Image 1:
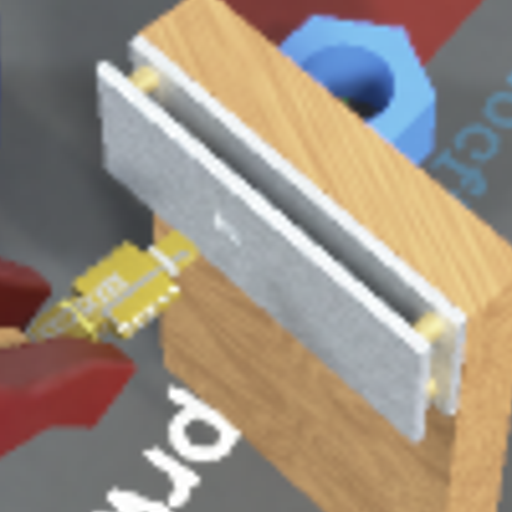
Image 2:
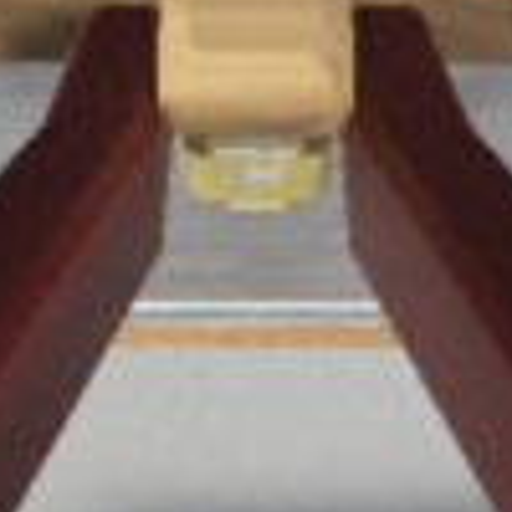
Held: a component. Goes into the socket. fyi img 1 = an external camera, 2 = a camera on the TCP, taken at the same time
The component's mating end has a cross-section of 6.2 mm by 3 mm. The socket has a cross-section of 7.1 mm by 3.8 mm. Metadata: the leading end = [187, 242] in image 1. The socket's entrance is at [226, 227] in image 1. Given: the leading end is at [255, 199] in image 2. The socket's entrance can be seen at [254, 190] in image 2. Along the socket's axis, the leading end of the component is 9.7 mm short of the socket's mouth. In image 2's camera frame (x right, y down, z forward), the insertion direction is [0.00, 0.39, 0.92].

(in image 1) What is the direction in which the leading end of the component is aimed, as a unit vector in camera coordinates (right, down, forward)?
[0.72, -0.61, 0.33]
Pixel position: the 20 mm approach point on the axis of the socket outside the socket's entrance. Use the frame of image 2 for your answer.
[254, 138]
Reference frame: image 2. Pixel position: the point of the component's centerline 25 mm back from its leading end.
[255, 127]
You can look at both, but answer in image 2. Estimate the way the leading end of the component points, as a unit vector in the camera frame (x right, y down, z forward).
[0.00, 0.39, 0.92]
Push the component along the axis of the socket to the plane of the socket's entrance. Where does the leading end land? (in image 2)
[255, 221]
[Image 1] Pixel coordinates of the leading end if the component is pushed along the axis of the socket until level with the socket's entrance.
[225, 214]
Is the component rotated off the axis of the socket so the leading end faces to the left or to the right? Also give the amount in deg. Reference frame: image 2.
0°
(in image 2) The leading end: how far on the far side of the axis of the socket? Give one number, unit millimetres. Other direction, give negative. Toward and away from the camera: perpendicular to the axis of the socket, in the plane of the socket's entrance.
-4.0
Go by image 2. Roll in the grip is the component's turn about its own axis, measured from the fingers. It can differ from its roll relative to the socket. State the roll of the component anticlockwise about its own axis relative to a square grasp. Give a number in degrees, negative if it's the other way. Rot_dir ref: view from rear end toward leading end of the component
0
